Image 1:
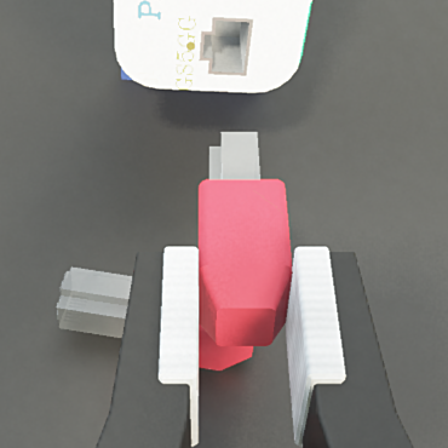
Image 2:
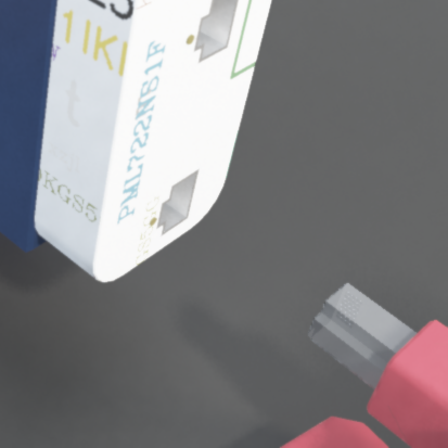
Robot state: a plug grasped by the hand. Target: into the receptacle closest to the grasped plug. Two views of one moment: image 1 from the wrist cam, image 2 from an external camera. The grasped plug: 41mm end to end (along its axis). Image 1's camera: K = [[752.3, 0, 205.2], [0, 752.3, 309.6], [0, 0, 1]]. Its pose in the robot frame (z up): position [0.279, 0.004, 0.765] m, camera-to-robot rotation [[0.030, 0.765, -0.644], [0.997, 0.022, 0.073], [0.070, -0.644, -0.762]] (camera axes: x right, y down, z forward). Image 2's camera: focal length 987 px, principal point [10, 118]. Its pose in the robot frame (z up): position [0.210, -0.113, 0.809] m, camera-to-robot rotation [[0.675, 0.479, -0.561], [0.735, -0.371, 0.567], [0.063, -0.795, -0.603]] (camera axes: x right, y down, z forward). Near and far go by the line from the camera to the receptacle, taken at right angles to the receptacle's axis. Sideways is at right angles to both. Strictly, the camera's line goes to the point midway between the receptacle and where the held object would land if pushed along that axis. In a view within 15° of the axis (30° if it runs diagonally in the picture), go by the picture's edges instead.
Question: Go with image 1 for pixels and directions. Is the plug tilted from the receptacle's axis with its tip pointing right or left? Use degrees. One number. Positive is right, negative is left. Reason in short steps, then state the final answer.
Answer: Tip at [238, 155]
30 mm back along its center line: [242, 275]
If it were straight, that would be at [248, 271]
The difference has a component of 6.1 px left
At about 6.08 px/mm, that's 6.1 / 6.08 = 1.0 mm
Its rear end leans asin(1.0 / 30) = 2° that way, so its tip points right
Final answer: 2

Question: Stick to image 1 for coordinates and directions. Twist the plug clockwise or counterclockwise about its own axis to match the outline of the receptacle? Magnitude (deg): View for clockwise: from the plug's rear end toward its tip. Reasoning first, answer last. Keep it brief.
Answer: Across its tip, its midline runs from [214, 155] to [261, 155]
Matched to the receptacle, that would run from [215, 154] to [261, 157]
So it's rolled about 4° counterclockwise
Final answer: Clockwise, 4 degrees

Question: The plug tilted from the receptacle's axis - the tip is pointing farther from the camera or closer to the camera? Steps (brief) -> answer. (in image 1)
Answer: If it were straight, the plug would be seen about 39° from end-on
It's seen about 40° from end-on
Its rear end leans 40 - 39 = 1° farther from the camera, so its tip points closer to the camera
Final answer: Closer

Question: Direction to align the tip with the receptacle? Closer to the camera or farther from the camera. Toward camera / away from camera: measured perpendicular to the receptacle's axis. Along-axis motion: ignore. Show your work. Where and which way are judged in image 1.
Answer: Image 1: tip at [238, 155], receptacle at [230, 47]
Image 2: tip at [328, 311], receptacle at [179, 202]
Let g be the gap along the axis, d the offset away from image 1's camera, and s the offset to the right in image 1
s ≈ -0.4 mm
In image 1 it looks 19.5 mm out along the axis: 0.51 g + 0.86 d = 19.5
In image 2 it looks 33.2 mm out along the axis: 0.92 g + 0.33 d + 0.23 s = 33.2
Solving: g = 35.6 mm, d = 1.5 mm
Final answer: Closer

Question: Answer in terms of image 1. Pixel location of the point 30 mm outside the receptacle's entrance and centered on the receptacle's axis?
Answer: [237, 131]

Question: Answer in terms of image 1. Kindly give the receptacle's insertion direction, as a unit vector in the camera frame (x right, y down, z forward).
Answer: [-0.03, -0.76, 0.64]

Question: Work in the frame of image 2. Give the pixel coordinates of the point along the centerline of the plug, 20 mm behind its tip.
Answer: [424, 383]

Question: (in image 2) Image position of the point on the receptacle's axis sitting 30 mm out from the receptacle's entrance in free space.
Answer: [303, 287]

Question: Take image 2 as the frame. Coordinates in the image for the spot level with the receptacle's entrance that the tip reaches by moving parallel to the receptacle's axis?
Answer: [178, 208]

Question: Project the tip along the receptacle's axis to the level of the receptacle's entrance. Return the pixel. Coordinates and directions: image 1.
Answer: [228, 53]
